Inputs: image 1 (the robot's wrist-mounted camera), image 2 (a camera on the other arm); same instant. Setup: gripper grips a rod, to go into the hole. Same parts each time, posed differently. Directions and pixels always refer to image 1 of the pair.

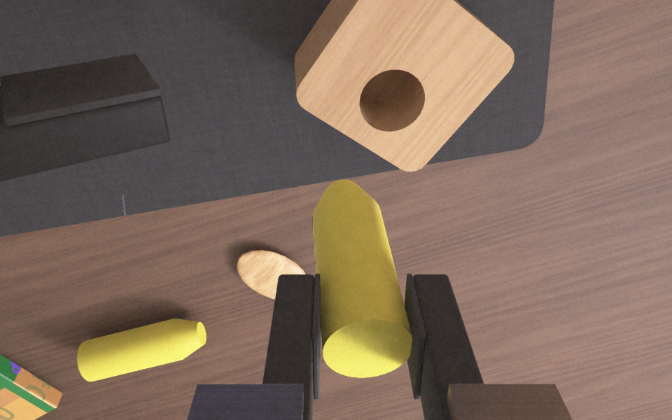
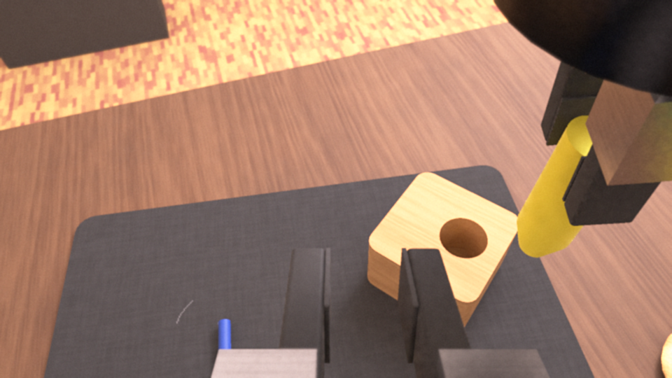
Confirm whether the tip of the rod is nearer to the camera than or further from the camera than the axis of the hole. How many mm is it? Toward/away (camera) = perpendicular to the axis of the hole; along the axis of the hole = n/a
further, 15.4 mm
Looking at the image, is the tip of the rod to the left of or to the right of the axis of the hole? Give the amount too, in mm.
left, 24.9 mm
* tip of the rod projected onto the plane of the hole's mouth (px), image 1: (336,157)

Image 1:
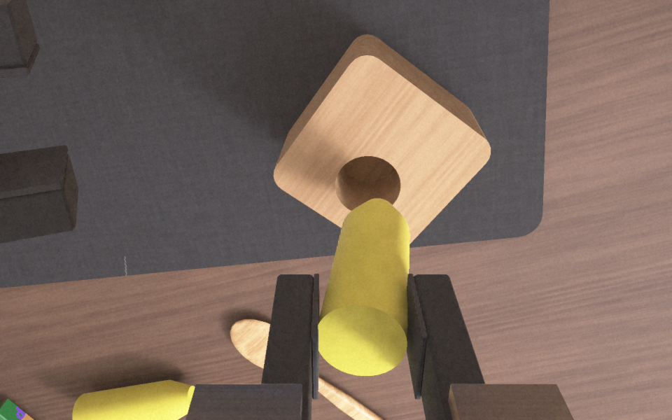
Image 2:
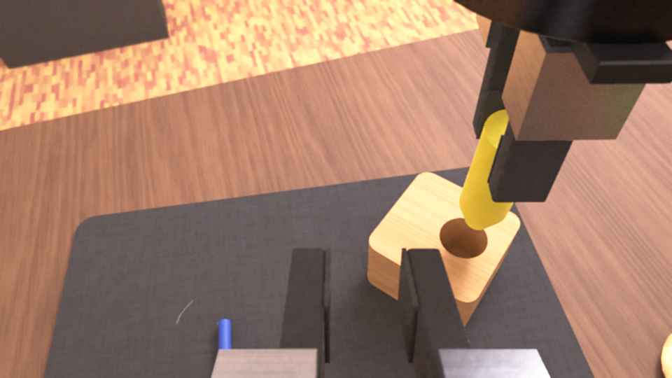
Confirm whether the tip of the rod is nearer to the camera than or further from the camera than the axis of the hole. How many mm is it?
further, 5.4 mm
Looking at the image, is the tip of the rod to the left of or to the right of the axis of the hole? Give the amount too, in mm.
right, 3.3 mm
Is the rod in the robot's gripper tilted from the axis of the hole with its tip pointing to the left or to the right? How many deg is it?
right, 5 deg
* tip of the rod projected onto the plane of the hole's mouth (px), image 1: (377,199)

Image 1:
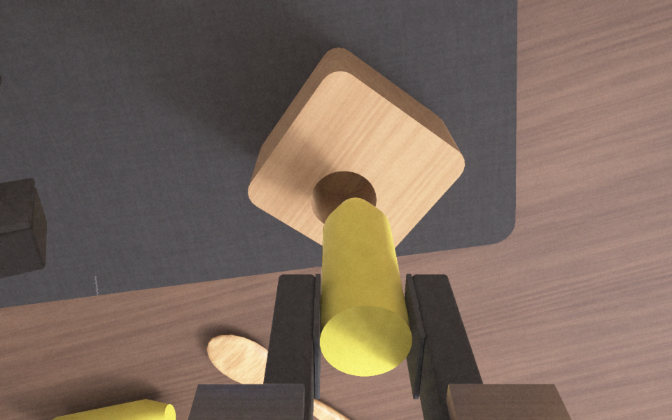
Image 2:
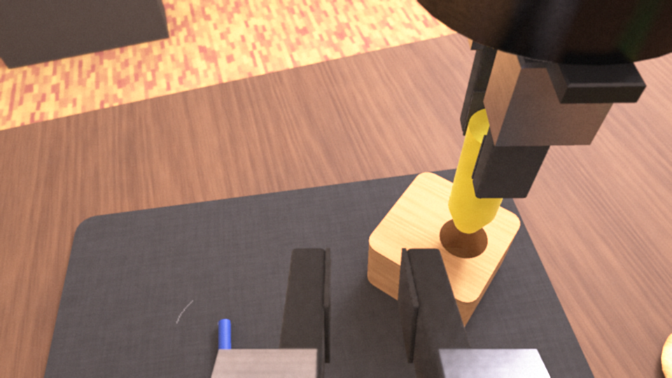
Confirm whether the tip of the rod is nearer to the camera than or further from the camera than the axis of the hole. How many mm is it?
further, 1.2 mm
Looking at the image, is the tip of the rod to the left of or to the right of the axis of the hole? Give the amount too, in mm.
right, 3.7 mm
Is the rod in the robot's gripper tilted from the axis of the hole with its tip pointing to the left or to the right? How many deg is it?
0 deg
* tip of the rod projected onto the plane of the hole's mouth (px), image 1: (354,203)

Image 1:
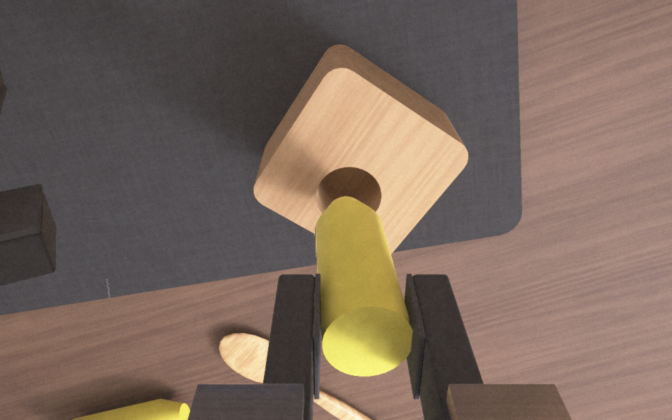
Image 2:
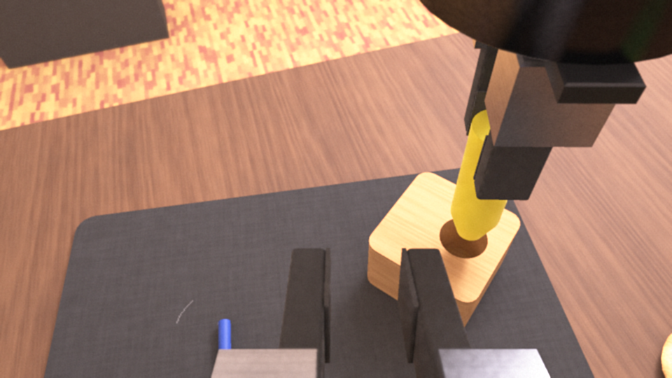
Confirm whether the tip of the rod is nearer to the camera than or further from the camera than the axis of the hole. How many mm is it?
further, 1.0 mm
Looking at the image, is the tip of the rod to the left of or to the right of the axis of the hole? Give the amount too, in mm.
left, 1.5 mm
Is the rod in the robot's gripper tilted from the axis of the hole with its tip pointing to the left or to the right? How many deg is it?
left, 3 deg
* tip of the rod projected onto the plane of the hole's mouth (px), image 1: (344,199)
